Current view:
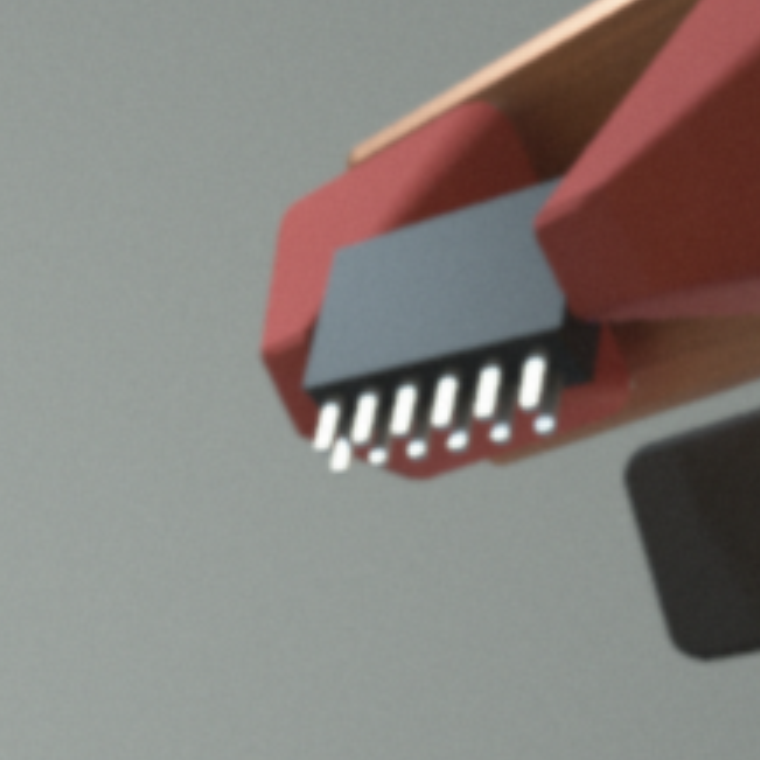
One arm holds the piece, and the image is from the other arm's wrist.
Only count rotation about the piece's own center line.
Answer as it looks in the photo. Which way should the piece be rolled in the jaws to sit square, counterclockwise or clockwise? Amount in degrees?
Counterclockwise, 14.1°
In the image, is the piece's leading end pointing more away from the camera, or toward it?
Toward
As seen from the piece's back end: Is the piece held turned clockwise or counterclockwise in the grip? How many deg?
Counterclockwise, 14.1°
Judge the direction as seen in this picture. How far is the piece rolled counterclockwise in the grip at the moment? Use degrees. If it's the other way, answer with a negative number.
-14.1
